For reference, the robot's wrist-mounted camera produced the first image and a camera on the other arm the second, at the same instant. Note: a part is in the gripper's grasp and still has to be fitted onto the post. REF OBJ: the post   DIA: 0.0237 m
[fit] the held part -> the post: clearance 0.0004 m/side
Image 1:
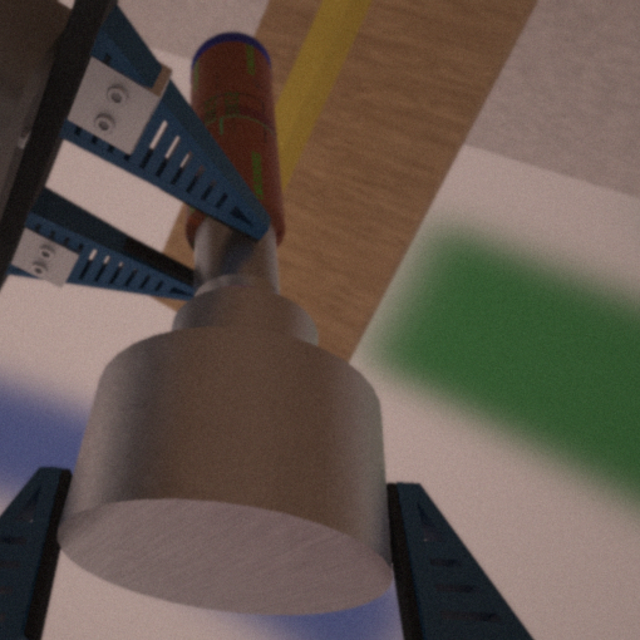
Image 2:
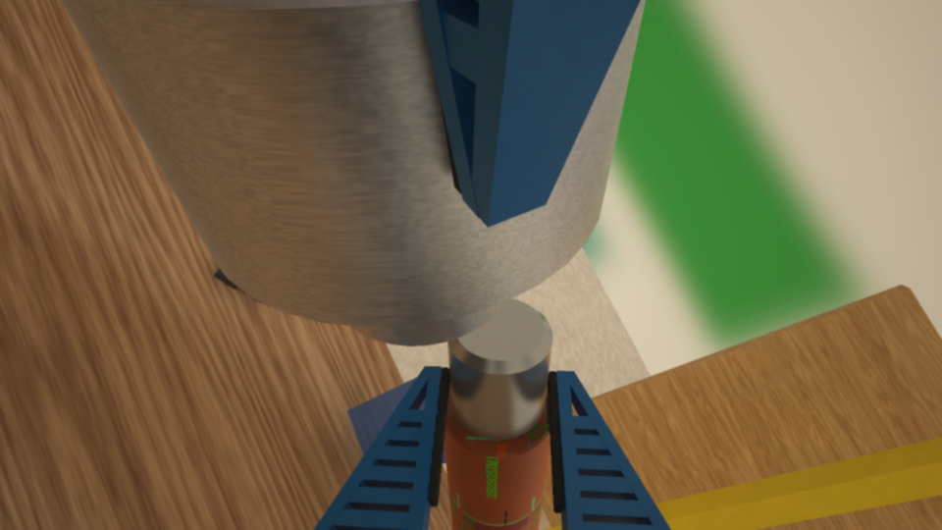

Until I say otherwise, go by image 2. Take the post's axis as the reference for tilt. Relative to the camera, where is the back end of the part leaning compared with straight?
Toward the camera
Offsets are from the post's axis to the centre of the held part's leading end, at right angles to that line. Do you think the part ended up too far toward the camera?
Yes
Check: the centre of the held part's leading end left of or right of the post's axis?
left
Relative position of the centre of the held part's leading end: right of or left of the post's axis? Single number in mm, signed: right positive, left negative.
-15
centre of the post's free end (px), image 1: (237, 308)
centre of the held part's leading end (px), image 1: (243, 336)
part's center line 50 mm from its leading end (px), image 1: (221, 553)
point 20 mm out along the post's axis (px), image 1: (238, 371)
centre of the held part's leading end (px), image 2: (423, 272)
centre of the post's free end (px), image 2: (499, 326)
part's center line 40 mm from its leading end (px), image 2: (389, 46)
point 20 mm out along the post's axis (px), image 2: (501, 253)
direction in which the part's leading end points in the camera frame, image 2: [0.02, 0.70, 0.71]
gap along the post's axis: 20 mm
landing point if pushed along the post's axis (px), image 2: (431, 348)
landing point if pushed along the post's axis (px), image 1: (241, 268)
